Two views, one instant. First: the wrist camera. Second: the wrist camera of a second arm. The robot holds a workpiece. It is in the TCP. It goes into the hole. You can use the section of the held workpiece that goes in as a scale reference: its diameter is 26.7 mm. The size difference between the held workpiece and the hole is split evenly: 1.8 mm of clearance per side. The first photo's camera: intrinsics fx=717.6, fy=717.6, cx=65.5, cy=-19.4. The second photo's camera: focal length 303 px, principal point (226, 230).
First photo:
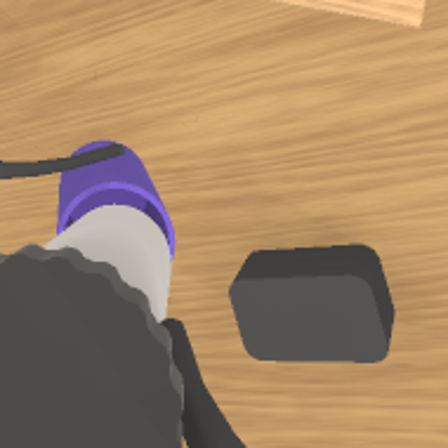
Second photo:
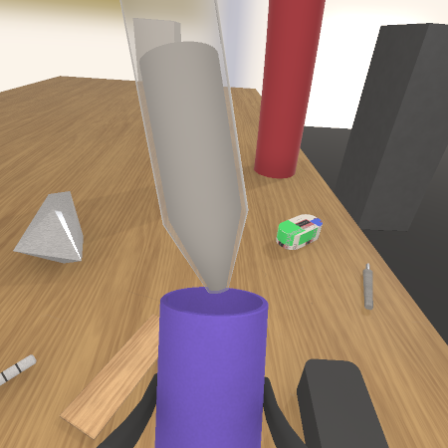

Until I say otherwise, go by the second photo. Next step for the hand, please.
Swing the workpiece's tail end 11.7° right and 6.1° away from the camera, pivoting on its tip. Shift the workpiece 2.2 mm towards the camera. Then slide it straight in.
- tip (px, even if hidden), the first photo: (124, 246)
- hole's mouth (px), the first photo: (115, 242)
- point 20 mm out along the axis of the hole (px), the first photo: (120, 267)
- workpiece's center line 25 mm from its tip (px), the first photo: (116, 261)
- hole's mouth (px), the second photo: (214, 298)
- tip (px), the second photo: (218, 289)
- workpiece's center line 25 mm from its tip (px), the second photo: (205, 213)
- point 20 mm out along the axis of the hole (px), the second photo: (217, 235)
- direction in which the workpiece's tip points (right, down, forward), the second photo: [0.16, 0.98, 0.15]
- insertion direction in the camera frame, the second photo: [-0.05, 1.00, 0.05]
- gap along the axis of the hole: 2.4 mm
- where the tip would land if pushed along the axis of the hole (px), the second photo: (217, 297)
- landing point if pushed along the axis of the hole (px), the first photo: (124, 243)
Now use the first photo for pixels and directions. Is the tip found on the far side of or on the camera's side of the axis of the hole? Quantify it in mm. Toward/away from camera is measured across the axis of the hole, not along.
0.8 mm to the far side
